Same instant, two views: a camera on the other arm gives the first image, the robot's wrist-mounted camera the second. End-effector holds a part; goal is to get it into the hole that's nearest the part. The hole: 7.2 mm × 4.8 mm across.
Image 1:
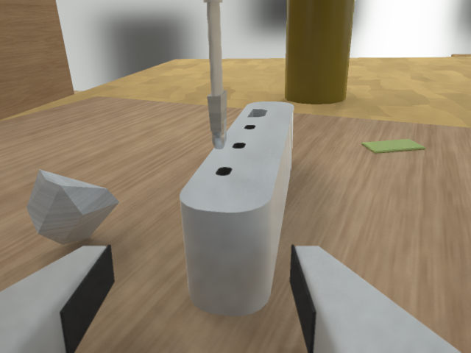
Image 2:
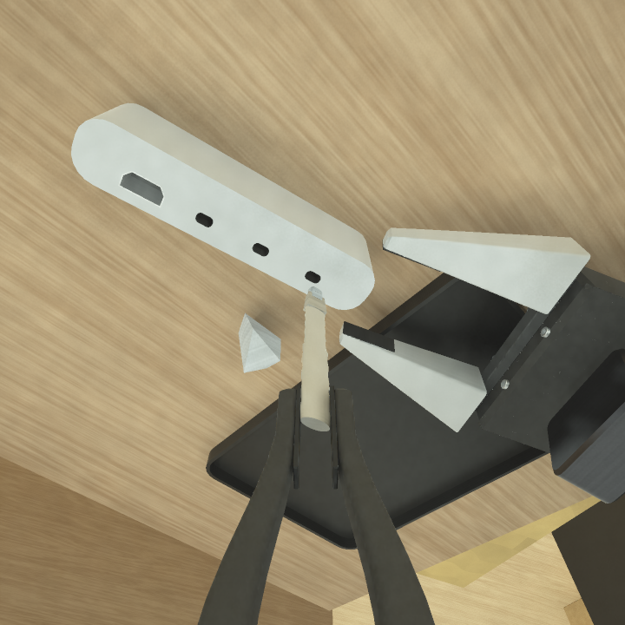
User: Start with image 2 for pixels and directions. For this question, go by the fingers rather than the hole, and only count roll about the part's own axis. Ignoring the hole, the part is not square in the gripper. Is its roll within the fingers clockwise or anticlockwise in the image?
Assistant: Clockwise

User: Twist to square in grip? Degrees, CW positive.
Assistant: -30.8°

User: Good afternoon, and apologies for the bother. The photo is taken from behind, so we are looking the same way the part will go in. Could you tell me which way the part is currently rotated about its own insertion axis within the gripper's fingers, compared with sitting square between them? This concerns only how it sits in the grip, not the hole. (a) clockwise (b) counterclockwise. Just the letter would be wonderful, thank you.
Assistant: a

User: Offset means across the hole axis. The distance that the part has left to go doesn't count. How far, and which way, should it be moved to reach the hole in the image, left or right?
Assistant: 0.9 mm left

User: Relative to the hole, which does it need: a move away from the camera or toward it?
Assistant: toward

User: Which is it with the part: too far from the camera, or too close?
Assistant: Too far from the camera, 1.3 mm.

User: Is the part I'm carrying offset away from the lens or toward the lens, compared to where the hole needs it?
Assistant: It's offset away from the lens.
